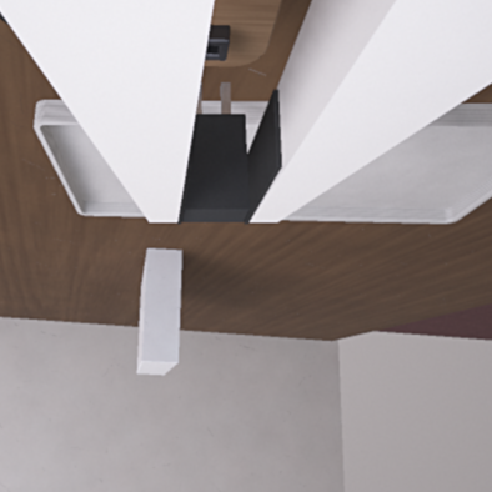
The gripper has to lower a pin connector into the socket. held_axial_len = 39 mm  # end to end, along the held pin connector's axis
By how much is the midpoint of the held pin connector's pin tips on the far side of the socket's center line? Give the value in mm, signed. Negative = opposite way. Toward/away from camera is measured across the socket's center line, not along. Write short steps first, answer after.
Tip at (210, 85), socket at (197, 50)
Gap along the axis ≈ 3.5 mm
Pushed straight in, it lands at (211, 74)
Its miss has a component of 23.6 px to the far side
Scale that way ≈ 2.34 px/mm
Offset = 23.6 / 2.34 = 10.1 mm
Answer: 10.1

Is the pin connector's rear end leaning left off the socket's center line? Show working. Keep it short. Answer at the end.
Tip at (210, 85)
30 mm back along its center line: (213, 183)
If it were straight, that would be at (208, 184)
The difference has a component of 4.7 px right
At about 3.76 px/mm, that's 4.7 / 3.76 = 1.3 mm
Its rear end leans asin(1.3 / 30) = 2° that way, so its tip points left
Answer: no

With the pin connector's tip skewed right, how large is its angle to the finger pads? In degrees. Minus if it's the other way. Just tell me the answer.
0

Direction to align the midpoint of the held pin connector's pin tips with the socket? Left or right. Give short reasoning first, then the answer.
Tip at (210, 85), socket at (197, 50)
Gap along the axis ≈ 3.5 mm
Pushed straight in, it lands at (211, 74)
Its miss has a component of 14.5 px right
Scale that way ≈ 3.67 px/mm
Offset = 14.5 / 3.67 = 4.0 mm
Answer: left
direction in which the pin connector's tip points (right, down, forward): [0.00, -0.97, 0.24]
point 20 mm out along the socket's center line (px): (195, 118)
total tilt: 2 degrees
